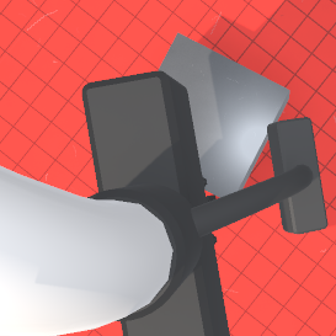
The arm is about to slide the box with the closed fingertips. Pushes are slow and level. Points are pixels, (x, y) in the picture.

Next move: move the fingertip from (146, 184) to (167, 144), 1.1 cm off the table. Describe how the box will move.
It slides, and turns clockwise by about 20° (seen from above).

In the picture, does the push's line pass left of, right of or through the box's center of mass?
Left of it

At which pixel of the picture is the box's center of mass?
(209, 120)
